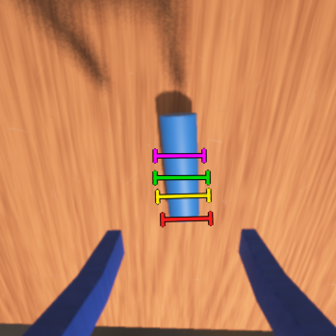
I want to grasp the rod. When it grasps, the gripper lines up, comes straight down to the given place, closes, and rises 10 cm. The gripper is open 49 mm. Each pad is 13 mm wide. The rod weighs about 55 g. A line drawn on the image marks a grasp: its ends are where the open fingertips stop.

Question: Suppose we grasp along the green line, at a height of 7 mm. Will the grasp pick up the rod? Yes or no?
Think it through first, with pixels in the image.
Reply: Open fingertips: [155, 177] and [208, 177]
Way in: clear.
The fingers overlap it by 23 mm from their tips.
Width at the pads: 29 mm
Once gripped, the pads press on it head-on.
Weight: about 55 g
Center of mass: [181, 168], 11 mm horizontally from the middle of where it's gripped
The pads can hold that.
Answer: Yes
